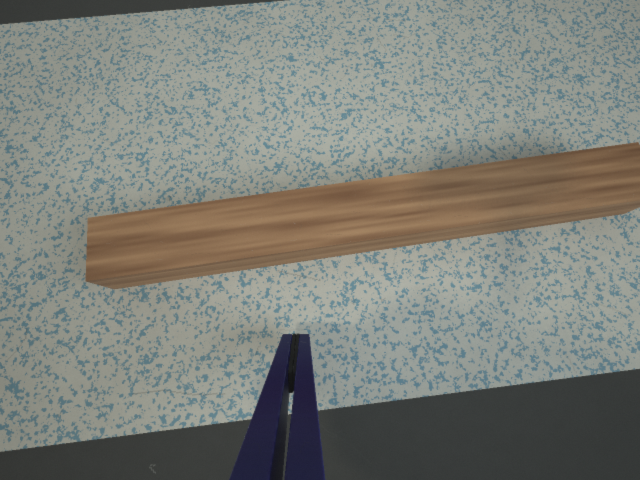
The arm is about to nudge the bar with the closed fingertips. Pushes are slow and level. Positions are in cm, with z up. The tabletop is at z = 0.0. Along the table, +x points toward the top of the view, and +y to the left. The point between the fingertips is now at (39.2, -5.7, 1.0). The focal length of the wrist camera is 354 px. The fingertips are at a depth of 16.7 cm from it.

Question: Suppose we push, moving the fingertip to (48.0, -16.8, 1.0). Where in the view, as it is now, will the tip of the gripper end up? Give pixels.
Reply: (502, 174)

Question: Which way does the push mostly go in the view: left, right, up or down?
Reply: right

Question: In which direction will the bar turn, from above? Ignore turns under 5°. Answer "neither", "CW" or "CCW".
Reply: CCW

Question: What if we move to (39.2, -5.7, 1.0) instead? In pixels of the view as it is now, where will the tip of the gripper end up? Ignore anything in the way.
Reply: (296, 342)

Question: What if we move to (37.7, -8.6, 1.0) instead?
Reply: (357, 375)

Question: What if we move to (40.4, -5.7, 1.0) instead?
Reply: (296, 317)
